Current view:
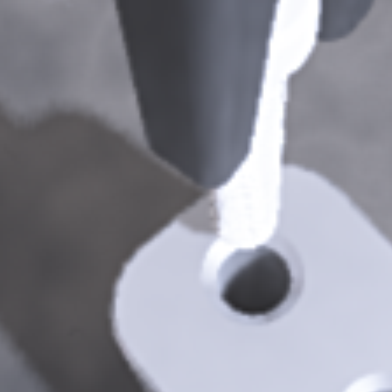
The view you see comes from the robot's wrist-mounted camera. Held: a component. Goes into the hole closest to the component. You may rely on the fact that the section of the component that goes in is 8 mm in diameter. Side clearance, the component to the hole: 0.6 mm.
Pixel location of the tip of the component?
(243, 218)
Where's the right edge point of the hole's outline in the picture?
(290, 269)
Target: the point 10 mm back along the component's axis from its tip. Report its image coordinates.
(243, 184)
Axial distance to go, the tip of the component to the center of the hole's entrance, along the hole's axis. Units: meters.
0.0051 m
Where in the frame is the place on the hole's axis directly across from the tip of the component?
(250, 261)
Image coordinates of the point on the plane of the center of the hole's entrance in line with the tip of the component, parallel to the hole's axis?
(245, 233)
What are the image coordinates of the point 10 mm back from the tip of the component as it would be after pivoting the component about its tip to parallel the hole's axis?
(237, 186)
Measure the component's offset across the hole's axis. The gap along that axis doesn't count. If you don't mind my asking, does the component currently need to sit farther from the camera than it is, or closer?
closer
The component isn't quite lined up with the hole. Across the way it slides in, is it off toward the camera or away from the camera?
away
